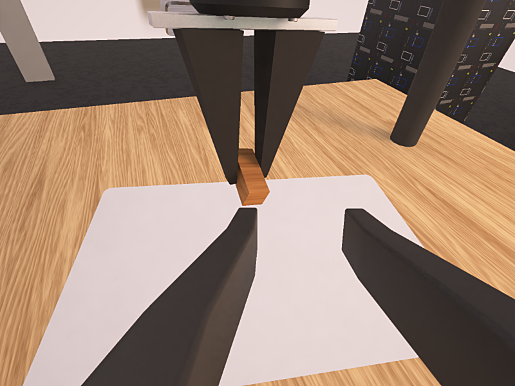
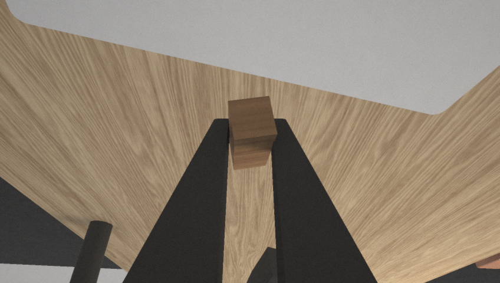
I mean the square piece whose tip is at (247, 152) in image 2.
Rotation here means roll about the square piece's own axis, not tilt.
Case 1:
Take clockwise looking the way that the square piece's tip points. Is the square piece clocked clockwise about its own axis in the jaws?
No
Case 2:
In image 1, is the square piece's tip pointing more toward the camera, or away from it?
Toward
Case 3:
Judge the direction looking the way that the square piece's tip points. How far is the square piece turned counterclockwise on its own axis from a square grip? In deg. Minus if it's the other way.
+10
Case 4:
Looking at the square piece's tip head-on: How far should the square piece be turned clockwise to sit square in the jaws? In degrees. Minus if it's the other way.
-10
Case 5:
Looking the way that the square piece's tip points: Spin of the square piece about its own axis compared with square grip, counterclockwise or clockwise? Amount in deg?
Counterclockwise, 10°
